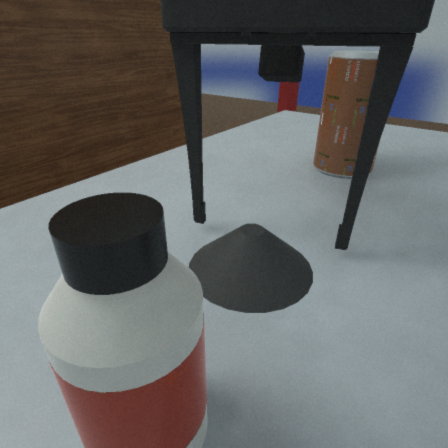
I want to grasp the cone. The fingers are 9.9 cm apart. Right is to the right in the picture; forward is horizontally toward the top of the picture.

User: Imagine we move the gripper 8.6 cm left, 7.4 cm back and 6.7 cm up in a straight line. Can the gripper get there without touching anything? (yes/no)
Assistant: yes
